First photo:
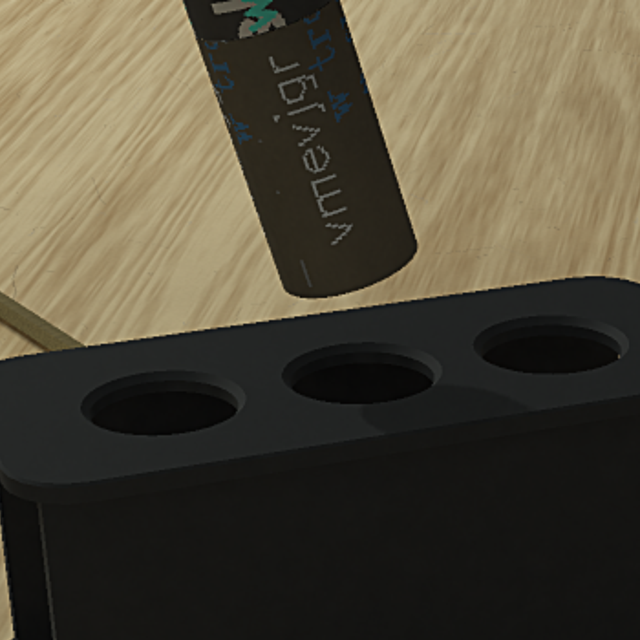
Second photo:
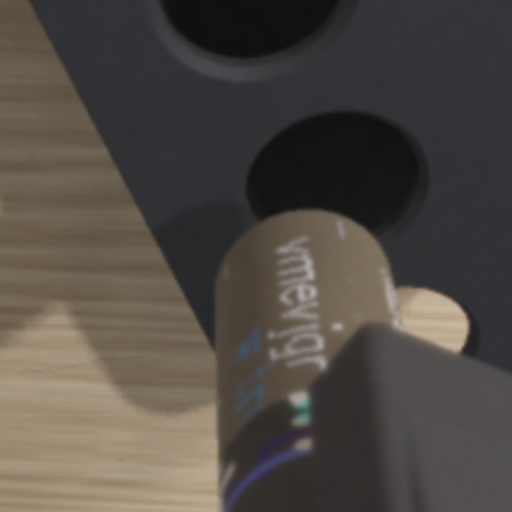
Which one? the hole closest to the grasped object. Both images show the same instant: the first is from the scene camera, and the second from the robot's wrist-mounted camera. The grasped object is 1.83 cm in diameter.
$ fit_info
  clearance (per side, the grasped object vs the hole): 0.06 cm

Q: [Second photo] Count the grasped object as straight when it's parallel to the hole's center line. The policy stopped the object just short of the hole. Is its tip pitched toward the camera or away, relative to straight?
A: Its tip is pitched away from the camera.
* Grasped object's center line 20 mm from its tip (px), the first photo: (303, 124)
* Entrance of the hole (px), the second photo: (332, 191)
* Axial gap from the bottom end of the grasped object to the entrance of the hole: 17 mm
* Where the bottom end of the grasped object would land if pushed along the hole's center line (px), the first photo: (356, 386)
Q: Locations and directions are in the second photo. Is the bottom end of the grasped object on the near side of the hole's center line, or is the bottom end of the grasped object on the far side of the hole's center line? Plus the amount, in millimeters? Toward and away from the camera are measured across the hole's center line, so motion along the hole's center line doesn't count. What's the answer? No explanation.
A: Near side, 1 mm
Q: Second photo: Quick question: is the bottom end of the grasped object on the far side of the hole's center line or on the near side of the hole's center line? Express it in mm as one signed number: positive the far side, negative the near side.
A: -1
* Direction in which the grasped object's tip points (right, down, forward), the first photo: [0.26, 0.82, 0.50]
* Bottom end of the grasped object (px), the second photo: (302, 290)
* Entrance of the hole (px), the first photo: (362, 372)
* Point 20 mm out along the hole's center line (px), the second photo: (351, 314)
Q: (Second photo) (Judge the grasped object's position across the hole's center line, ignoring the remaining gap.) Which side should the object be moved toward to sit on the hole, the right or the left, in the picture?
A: right
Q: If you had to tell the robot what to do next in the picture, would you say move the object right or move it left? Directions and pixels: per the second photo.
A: I'd say move it right.
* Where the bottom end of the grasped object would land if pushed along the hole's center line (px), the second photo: (289, 190)
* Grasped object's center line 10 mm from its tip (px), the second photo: (308, 337)
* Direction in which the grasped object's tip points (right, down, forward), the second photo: [0.07, -0.60, 0.80]
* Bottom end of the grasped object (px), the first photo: (351, 267)
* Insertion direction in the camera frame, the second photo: [0.01, -0.79, 0.62]
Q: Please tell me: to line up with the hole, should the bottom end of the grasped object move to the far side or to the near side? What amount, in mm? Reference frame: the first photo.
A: Far side, 5 mm
